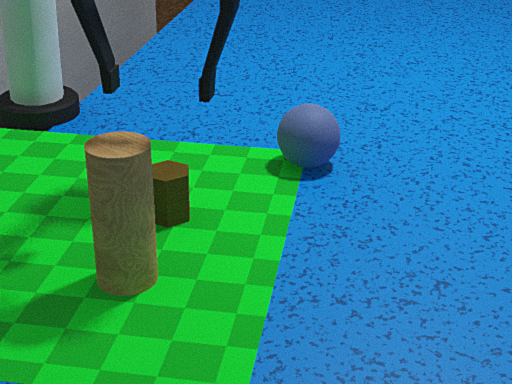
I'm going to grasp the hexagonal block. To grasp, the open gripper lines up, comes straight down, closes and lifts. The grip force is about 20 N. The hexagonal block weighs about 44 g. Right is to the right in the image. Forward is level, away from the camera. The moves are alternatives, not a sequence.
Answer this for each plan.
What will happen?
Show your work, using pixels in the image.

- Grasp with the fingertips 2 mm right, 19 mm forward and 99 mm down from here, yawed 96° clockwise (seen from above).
Open fingertips: (151, 217) and (184, 181)
Their height above the table: 22 mm
Way in: clear.
The fingers overlap it by 21 mm from their tips.
Width at the pads: 36 mm
Once gripped, the pads press on it head-on.
Weight: about 44 g
Center of mass: (167, 193), 5 mm horizontally from the middle of where it's gripped
The pads can hold that.
Answer: It's held firmly, and lifts cleanly.

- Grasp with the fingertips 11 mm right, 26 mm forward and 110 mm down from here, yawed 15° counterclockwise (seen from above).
Open fingertips: (140, 205) and (221, 204)
Their height above the table: 12 mm
Way in: clear.
The fingers overlap it by 32 mm from their tips.
Width at the pads: 35 mm
Once gripped, the pads press on it head-on.
Weight: about 44 g
Center of mass: (167, 193), 3 mm horizontally from the middle of where it's gripped
The pads can hold that.
Answer: It's held firmly, and lifts cleanly.

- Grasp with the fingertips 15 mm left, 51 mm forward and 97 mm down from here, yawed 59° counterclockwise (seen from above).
Open fingertips: (121, 191) and (181, 166)
Their height above the table: 25 mm
Way in: clear.
The fingers overlap it by 19 mm from their tips.
They only catch its edge, so the first finger pushes it aside.
Answer: A finger catches its edge, and pushes it aside.

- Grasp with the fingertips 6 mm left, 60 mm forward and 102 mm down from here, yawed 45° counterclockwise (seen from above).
Open fingertips: (128, 188) and (197, 170)
Their height above the table: 19 mm
Way in: clear.
Between the pads: nothing. They close 3 mm to the side of it.
Answer: The fingers miss it, and close on air.

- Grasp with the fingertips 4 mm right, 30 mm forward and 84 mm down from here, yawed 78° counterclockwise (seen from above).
Open fingertips: (150, 193) and (190, 161)
Their height above the table: 37 mm
Way in: clear.
The fingers overlap it by 6 mm from their tips.
Width at the pads: 35 mm
Once gripped, the pads press on it head-on.
Weight: about 44 g
Center of mass: (167, 193), 3 mm horizontally from the middle of where it's gripped
The pads can hold that.
Answer: It's held firmly, and lifts cleanly.
